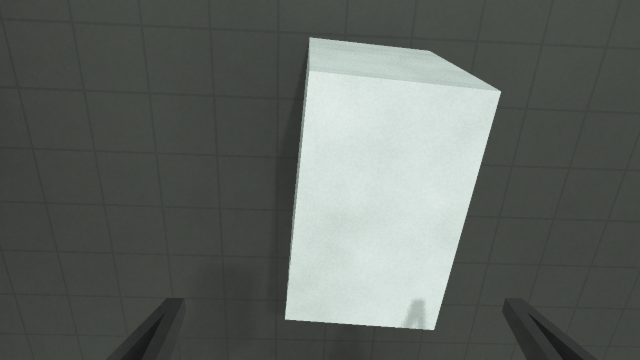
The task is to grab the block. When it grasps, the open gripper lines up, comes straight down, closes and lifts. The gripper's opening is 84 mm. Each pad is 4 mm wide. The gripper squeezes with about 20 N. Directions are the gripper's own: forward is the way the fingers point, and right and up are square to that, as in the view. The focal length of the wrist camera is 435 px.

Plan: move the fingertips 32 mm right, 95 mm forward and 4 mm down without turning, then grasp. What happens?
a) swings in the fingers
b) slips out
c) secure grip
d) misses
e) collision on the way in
e

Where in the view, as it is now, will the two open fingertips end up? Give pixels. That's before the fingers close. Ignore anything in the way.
[309, 174] and [487, 175]
